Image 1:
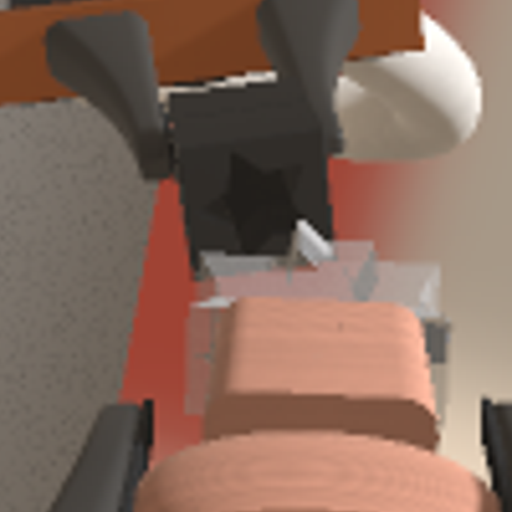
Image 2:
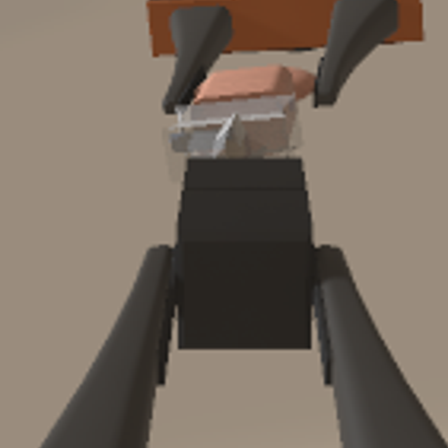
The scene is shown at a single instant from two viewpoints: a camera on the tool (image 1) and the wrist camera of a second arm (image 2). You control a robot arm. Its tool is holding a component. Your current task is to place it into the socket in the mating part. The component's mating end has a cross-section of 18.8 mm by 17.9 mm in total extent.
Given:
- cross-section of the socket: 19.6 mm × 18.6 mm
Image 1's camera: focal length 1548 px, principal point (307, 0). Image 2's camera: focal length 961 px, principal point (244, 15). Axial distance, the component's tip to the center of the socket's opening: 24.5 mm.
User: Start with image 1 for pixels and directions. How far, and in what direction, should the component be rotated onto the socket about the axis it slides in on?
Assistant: 9 degrees counterclockwise
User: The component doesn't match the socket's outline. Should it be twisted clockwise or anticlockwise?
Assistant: anticlockwise
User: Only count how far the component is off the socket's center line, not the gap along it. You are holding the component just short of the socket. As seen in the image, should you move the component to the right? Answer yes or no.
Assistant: No
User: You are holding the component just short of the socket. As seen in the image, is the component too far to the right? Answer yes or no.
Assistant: Yes
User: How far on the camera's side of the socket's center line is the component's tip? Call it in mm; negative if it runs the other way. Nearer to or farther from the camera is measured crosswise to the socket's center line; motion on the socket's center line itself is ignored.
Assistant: -3.6
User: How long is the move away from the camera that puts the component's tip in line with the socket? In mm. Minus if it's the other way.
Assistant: -3.6
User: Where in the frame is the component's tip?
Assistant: (317, 266)
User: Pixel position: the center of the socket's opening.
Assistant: (257, 205)
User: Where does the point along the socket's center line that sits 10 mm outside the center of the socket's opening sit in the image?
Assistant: (264, 225)
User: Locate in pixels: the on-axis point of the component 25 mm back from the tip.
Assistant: (317, 336)
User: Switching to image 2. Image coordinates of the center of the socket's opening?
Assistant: (244, 207)
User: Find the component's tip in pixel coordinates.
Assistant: (219, 174)
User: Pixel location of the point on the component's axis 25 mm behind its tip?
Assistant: (234, 138)
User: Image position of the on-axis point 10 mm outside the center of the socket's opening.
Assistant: (244, 189)
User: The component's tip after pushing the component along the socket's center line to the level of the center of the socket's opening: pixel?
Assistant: (216, 217)
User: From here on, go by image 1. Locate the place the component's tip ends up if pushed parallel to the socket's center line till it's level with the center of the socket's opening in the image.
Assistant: (296, 213)
